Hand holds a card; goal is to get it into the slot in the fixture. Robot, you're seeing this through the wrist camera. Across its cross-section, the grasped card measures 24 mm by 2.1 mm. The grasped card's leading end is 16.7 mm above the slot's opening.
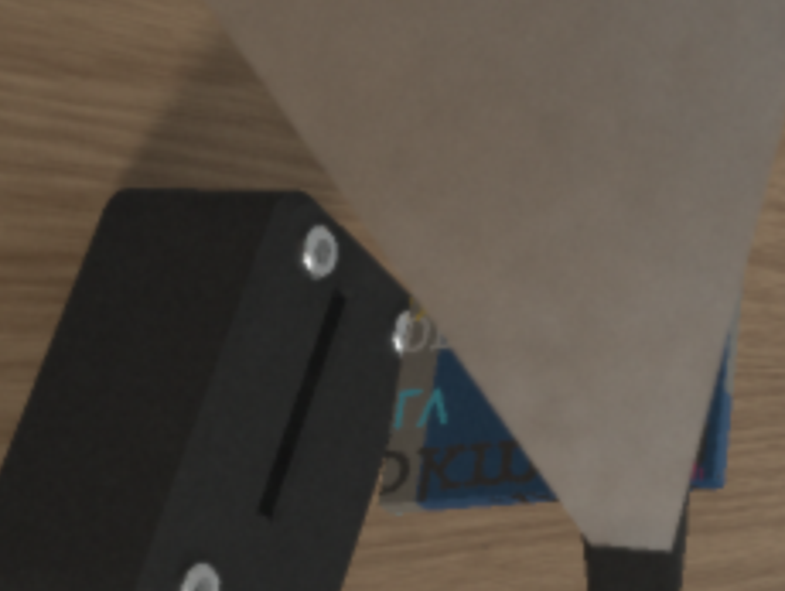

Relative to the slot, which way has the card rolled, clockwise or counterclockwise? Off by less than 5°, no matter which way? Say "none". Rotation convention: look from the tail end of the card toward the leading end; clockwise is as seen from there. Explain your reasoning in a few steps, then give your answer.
Across its leading end, its midline runs from (382, 509) to (421, 270)
Matched to the slot, that would run from (381, 508) to (422, 271)
So it's rolled about 1° counterclockwise
=> none

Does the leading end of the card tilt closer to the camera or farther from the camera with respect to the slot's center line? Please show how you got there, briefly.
If it were straight, the card would be seen about 55° from end-on
It's seen about 59° from end-on
Its tail end leans 59 - 55 = 4° farther from the camera, so its leading end points closer to the camera
=> closer

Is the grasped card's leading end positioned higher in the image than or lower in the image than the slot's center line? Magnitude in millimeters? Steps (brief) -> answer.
Leading end at (402, 386), slot at (308, 401)
Gap along the axis ≈ 16.7 mm
Pushed straight in, it lands at (256, 376)
Its miss has a component of 21.1 px up in the image
Scale that way ≈ 10.44 px/mm
Offset = 21.1 / 10.44 = 2.0 mm
=> 2.0 mm higher

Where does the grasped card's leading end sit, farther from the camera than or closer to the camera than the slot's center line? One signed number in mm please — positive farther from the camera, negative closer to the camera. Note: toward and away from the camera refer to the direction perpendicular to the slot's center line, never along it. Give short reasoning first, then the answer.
Leading end at (402, 386), slot at (308, 401)
Gap along the axis ≈ 16.7 mm
Pushed straight in, it lands at (256, 376)
Its miss has a component of 53.1 px closer to the camera
Scale that way ≈ 6.64 px/mm
Offset = 53.1 / 6.64 = 8.0 mm
=> -8.0

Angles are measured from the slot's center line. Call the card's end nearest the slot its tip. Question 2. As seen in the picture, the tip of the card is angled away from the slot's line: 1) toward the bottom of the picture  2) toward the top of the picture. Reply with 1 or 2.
1
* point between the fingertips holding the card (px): (656, 386)
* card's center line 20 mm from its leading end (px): (602, 365)
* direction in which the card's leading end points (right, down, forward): [-0.91, 0.07, 0.40]
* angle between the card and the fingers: 67°
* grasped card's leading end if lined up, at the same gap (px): (450, 412)
